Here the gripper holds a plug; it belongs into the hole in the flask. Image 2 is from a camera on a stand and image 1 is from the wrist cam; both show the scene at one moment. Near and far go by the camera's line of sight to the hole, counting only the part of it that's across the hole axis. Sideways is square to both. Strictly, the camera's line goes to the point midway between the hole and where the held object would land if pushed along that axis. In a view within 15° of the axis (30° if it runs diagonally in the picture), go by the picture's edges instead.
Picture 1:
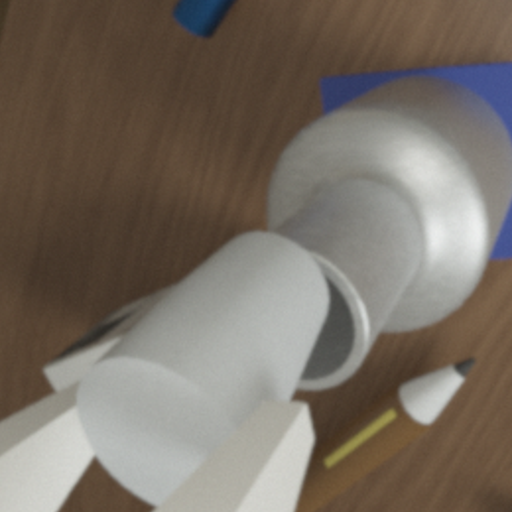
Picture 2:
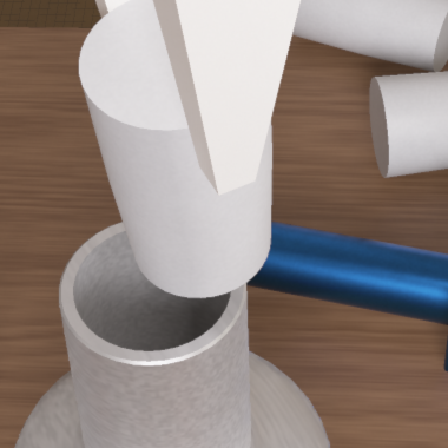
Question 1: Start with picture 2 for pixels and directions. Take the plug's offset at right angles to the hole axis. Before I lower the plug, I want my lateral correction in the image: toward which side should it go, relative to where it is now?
The left.
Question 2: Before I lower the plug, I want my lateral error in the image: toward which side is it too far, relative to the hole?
The right.
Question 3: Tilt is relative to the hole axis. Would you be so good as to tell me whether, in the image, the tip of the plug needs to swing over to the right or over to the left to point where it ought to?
It needs to swing 3° over to the left.
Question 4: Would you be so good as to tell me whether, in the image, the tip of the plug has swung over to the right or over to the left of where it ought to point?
It has swung 3° over to the right.
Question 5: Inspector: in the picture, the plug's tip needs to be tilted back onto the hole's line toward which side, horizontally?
Left
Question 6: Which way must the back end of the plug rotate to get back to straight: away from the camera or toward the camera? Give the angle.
Away from the camera, 3°
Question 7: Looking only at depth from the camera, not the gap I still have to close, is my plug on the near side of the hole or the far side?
It's on the far side.
